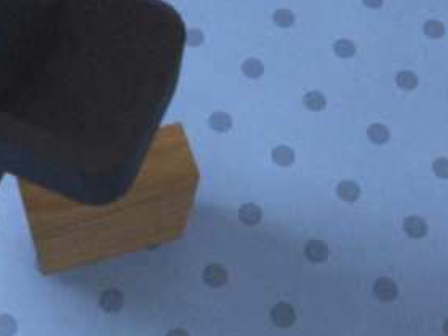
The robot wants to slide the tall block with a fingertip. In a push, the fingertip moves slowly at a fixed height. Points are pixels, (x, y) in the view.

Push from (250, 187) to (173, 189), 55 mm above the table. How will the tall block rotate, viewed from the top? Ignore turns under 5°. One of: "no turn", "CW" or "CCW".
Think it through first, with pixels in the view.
In the view, it goes mostly left.
The center of mass is at (105, 205). Projected to the push's height, it's at (106, 191).
The push's line passes through the center of mass.
Pushing left, through the center of mass, slides it with almost no turn.
Answer: no turn
